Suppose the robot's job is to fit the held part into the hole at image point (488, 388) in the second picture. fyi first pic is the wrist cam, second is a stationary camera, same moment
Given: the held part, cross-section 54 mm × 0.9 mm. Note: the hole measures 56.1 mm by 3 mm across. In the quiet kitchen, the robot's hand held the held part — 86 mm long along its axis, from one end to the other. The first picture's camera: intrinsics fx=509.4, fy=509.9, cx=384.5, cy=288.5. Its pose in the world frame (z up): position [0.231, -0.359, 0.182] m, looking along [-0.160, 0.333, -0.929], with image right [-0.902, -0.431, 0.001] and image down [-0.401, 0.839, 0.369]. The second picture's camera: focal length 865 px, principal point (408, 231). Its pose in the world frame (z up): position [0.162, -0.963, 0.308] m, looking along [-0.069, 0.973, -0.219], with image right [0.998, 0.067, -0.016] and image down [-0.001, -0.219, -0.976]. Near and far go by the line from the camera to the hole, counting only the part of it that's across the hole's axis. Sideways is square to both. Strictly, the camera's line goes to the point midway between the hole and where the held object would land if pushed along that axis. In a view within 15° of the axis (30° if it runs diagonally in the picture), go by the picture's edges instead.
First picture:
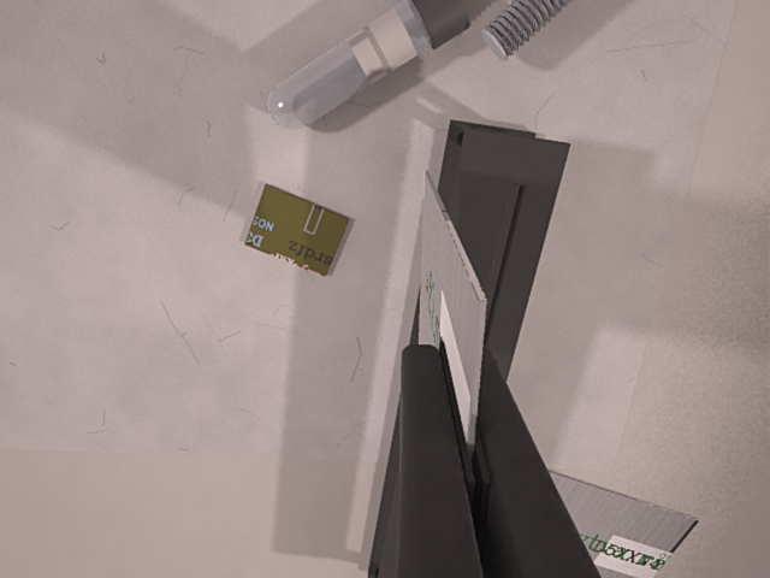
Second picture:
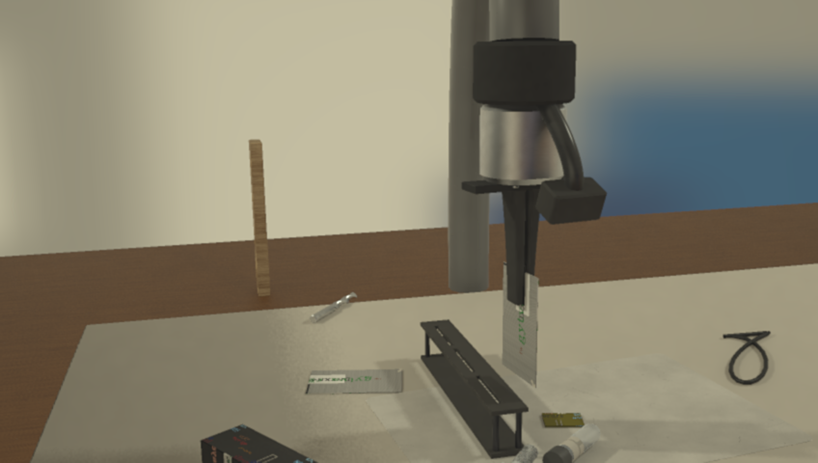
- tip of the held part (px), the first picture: (422, 268)
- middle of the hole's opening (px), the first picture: (496, 278)
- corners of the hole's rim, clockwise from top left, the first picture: (513, 185), (523, 186), (481, 360), (472, 359)
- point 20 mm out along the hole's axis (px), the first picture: (511, 305)
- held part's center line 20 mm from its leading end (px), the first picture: (427, 295)
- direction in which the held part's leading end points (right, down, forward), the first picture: [0.01, -0.37, 0.93]
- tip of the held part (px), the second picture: (518, 375)
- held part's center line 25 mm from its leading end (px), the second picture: (519, 345)
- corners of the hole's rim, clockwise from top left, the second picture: (475, 375), (479, 375), (502, 402), (498, 402)
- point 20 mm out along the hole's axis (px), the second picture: (488, 364)
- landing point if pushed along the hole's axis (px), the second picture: (518, 386)
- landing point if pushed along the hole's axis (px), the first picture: (420, 257)
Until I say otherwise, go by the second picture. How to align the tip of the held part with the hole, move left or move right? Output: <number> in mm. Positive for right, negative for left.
-23
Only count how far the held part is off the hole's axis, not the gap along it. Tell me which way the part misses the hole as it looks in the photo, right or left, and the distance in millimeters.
Right, 23 millimeters
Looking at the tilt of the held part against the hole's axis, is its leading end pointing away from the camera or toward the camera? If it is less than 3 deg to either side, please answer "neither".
neither
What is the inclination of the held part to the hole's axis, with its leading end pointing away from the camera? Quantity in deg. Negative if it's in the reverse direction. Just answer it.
0
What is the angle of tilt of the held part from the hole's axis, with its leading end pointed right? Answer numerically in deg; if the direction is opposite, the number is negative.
0
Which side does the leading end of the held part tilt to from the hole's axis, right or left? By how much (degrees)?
0 deg
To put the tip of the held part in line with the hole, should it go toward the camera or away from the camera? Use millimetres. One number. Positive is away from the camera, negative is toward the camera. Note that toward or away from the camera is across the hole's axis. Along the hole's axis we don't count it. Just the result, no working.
-5
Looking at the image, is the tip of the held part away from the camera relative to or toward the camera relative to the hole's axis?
away
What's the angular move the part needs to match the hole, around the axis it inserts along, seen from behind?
8 degrees clockwise
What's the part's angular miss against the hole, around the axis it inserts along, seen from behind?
8 degrees counterclockwise
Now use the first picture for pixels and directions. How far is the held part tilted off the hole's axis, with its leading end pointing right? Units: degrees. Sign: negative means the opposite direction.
0
